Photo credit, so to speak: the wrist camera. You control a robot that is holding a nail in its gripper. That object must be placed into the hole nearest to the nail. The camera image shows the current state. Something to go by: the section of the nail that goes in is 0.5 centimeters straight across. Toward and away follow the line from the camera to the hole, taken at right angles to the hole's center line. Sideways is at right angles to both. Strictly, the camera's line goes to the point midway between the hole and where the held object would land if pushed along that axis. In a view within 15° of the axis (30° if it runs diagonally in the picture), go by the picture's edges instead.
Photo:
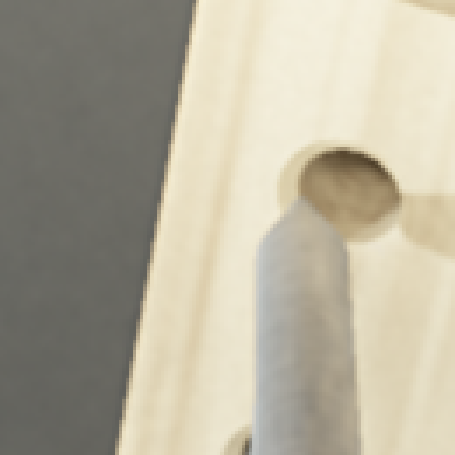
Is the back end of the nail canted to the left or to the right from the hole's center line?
right
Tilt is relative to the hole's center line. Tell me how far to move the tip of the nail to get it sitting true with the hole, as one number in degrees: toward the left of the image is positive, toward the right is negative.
-13°
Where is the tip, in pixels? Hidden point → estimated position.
[301, 202]
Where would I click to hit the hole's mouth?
[345, 202]
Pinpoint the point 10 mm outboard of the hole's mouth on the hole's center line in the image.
[299, 280]
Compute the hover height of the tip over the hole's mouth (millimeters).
1.5
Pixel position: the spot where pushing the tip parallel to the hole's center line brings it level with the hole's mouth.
[307, 191]
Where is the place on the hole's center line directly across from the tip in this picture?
[339, 213]
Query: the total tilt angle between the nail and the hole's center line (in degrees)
16
